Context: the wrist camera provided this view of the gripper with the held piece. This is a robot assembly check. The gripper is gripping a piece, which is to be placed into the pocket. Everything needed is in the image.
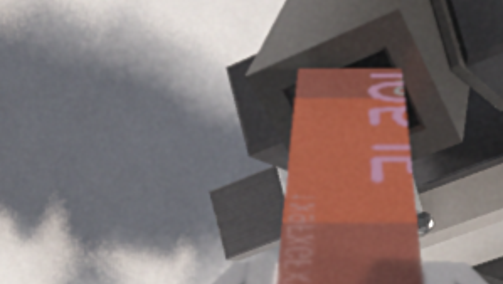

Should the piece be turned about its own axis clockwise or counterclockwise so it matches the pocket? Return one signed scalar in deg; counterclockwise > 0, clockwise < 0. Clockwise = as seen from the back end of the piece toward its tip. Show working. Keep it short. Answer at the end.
Across its tip, its midline runs from (299, 106) to (400, 106)
Matched to the pocket, that would run from (305, 127) to (395, 85)
So it's rolled about 27° clockwise
Answer: +27
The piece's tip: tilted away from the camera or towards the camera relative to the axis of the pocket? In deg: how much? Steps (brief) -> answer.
Tip at (349, 106)
30 mm back along its center line: (349, 201)
If it were straight, that would be at (317, 208)
The difference has a component of 15.0 px towards the camera
At about 6.89 px/mm, that's 15.0 / 6.89 = 2.2 mm
Its back end leans asin(2.2 / 30) = 4° that way, so its tip points away from the camera
Answer: Away, 4 degrees
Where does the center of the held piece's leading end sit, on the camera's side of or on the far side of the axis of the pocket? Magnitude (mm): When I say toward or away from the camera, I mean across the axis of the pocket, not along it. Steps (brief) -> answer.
Tip at (349, 106), pocket at (354, 109)
Gap along the axis ≈ 2.7 mm
Pushed straight in, it lands at (352, 99)
Its miss has a component of 9.0 px towards the camera
Scale that way ≈ 6.13 px/mm
Offset = 9.0 / 6.13 = 1.5 mm
Answer: Camera's side, 1.5 mm
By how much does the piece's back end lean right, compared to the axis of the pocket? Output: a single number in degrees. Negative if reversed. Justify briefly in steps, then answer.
Tip at (349, 106)
30 mm back along its center line: (349, 201)
If it were straight, that would be at (317, 208)
The difference has a component of 29.3 px right
At about 8.01 px/mm, that's 29.3 / 8.01 = 3.7 mm
Its back end leans asin(3.7 / 30) = 7° that way, so its tip points left
Answer: +7
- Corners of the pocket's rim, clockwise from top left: (287, 91), (383, 51), (420, 126), (327, 163)
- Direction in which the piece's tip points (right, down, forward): [0.00, -0.56, 0.83]
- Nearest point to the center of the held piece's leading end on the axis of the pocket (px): (351, 116)
